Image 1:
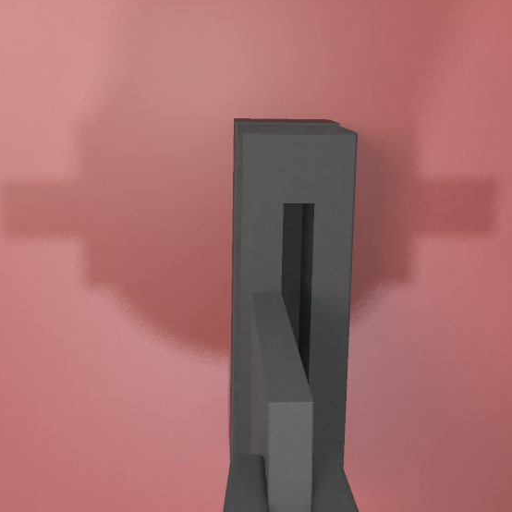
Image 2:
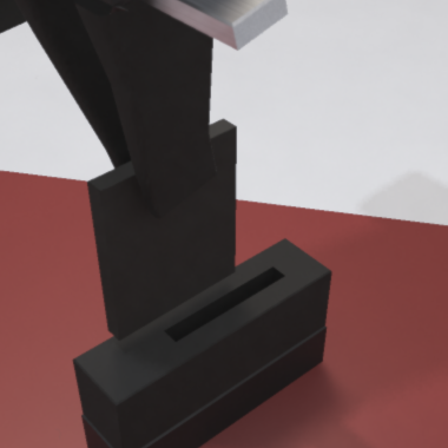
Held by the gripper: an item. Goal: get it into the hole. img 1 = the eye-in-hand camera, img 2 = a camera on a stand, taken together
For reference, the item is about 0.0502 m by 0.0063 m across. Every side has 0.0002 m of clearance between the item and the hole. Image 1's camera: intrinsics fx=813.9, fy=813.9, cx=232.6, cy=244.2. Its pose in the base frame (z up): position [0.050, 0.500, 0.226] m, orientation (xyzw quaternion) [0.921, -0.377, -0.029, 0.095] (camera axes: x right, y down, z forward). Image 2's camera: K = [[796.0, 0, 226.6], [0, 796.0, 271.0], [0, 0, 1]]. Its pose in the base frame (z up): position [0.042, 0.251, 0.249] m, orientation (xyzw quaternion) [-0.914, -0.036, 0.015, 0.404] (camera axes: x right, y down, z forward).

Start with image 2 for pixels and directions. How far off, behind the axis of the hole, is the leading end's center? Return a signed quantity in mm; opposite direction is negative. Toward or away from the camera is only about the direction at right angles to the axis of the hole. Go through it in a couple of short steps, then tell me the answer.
Image 2: leading end at (174, 300), hole at (226, 302)
Image 1: leading end at (265, 404), hole at (295, 316)
Let g be the gap along the axis, d the offset away from image 2's camera, and s the offset to the right in image 2
s ≈ -18.3 mm
In image 2 it looks 0.6 mm out along the axis: 0.71 g + 0.7 d + 0.03 s = 0.6
In image 1 it looks 16.2 mm out along the axis: 0.3 g - 0.8 d - 0.52 s = 16.2
Solving: g = 7.2 mm, d = -5.7 mm
Answer: -5.7
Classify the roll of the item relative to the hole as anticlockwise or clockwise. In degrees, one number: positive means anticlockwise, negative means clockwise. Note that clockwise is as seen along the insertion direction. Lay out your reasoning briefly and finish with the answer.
Across its leading end, its midline runs from (113, 336) to (229, 268)
Matched to the hole, that would run from (112, 335) to (230, 268)
So it's rolled about 1° anticlockwise
Answer: 1
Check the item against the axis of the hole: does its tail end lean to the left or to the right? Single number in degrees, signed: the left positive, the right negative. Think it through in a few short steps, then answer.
Leading end at (174, 300)
30 mm back along its center line: (170, 232)
If it were straight, that would be at (170, 232)
The difference has a component of 0.0 px to the left
At about 3.18 px/mm, that's 0.0 / 3.18 = 0.0 mm
Its tail end leans asin(0.0 / 30) = 0° that way
Answer: 0
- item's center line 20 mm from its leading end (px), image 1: (271, 444)
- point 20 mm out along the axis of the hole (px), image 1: (305, 344)
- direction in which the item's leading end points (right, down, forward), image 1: [-0.02, -0.20, 0.98]
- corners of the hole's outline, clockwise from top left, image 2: (163, 330), (273, 266), (285, 275), (175, 342)
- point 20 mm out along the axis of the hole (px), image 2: (227, 259)
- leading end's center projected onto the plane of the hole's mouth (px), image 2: (175, 315)
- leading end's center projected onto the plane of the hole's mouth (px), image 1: (263, 391)
